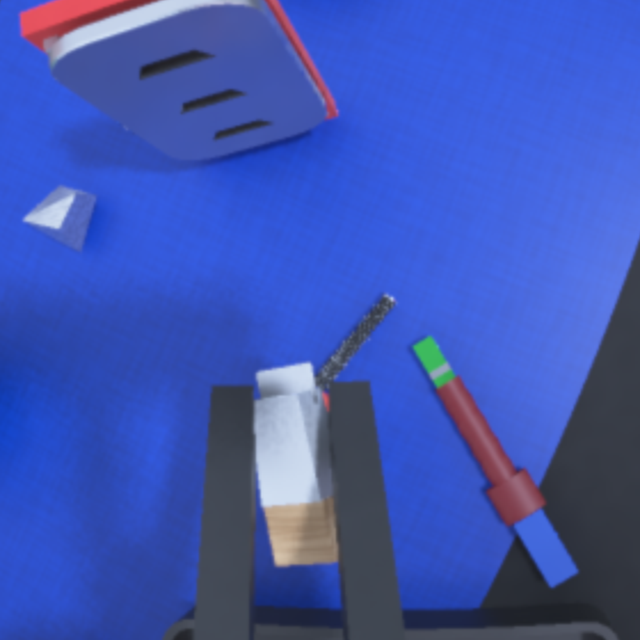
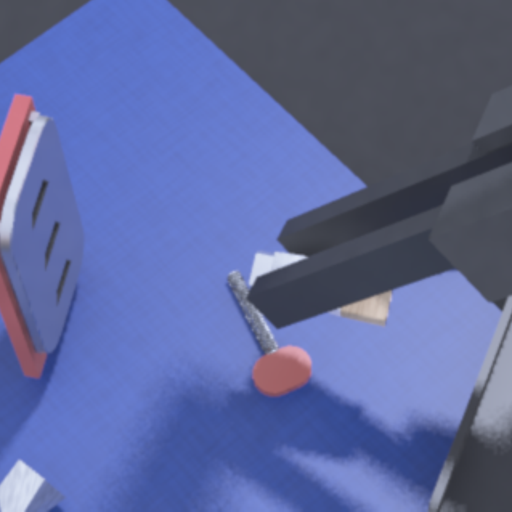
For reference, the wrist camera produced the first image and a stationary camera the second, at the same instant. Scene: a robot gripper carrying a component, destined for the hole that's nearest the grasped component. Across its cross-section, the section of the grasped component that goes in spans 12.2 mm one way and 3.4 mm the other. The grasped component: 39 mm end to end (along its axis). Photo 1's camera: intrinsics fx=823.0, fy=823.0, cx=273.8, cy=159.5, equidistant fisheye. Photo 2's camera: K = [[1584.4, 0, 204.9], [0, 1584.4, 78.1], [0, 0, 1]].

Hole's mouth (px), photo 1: (210, 100)
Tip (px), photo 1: (279, 368)
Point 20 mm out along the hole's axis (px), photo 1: (228, 188)
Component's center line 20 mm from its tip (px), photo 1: (299, 465)
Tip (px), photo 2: (252, 269)
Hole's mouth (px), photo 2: (51, 242)
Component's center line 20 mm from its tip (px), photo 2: (322, 285)
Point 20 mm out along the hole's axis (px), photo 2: (118, 254)
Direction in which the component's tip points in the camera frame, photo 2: [-0.97, -0.20, 0.16]
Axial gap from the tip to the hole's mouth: 58.3 mm
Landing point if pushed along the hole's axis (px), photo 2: (54, 234)
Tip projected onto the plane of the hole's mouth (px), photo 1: (222, 96)
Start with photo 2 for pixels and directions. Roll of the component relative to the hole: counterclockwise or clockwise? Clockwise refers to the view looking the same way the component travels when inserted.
Counterclockwise
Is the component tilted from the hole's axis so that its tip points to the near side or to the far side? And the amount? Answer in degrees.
Near side, 1 deg
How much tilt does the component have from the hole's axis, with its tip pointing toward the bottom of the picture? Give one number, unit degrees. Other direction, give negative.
-2
